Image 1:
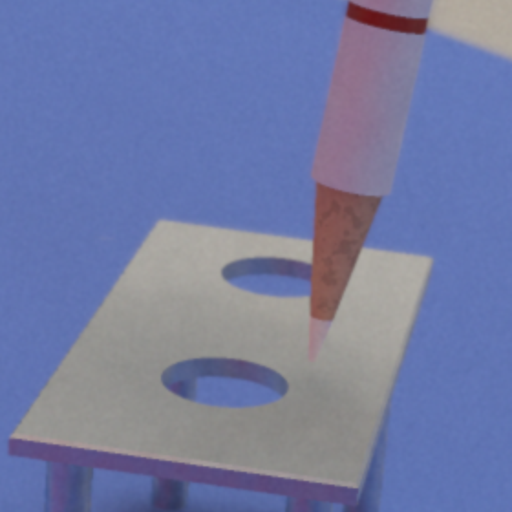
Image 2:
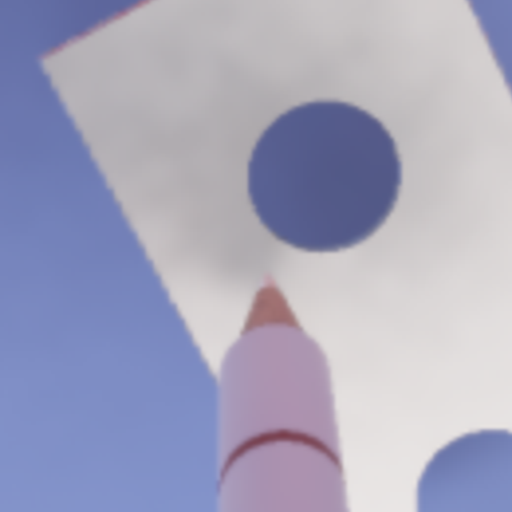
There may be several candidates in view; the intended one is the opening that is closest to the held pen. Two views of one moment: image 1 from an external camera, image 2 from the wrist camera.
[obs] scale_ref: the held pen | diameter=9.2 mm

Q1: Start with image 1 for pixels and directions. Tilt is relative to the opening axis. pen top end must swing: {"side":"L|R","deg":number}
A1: {"side":"L","deg":7}
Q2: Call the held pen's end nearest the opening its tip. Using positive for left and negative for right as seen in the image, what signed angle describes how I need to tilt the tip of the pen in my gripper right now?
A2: -7°
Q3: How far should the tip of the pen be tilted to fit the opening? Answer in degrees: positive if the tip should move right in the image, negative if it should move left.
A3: +7°
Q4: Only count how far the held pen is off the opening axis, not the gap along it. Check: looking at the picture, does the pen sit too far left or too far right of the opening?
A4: Too far right
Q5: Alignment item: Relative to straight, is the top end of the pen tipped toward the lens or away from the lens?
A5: The top end is tipped 5° away from the lens.
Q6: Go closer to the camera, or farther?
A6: Closer.
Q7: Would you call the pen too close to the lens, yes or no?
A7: No
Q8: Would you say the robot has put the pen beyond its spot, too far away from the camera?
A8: Yes
